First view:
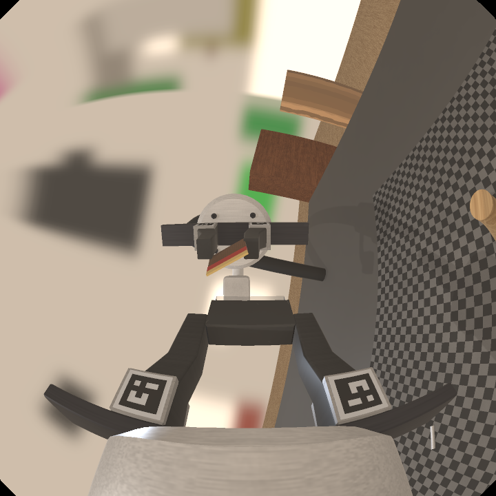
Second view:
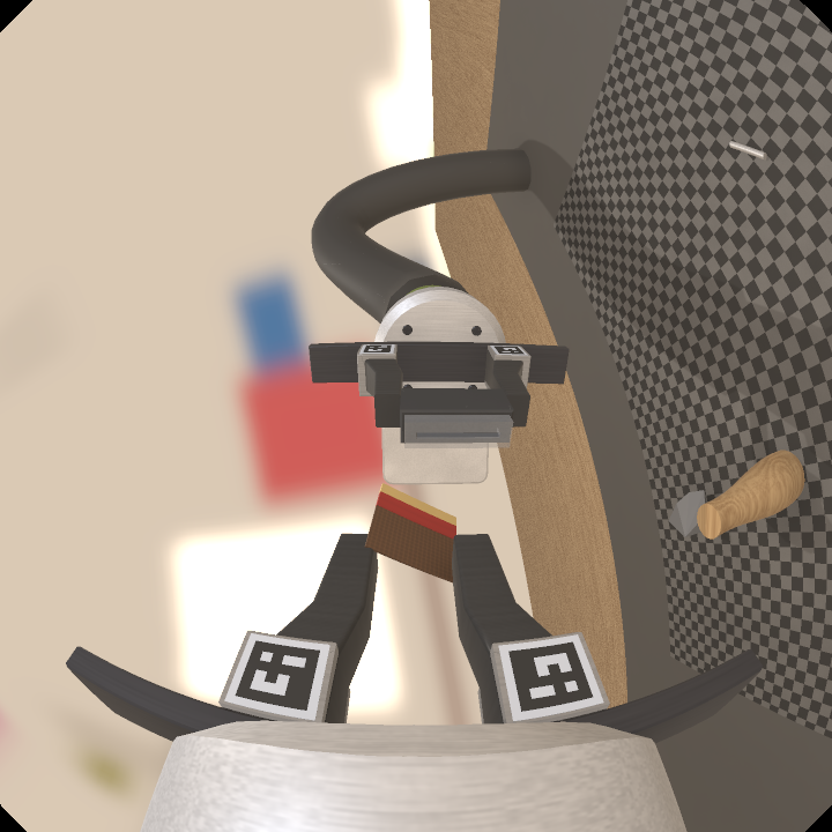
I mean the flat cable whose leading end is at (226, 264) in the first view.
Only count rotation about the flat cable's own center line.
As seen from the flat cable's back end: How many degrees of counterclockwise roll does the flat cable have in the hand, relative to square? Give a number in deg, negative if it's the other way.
-28
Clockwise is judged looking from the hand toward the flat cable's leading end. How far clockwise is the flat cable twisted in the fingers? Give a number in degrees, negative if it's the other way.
28
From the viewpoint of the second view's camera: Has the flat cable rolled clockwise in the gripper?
Yes
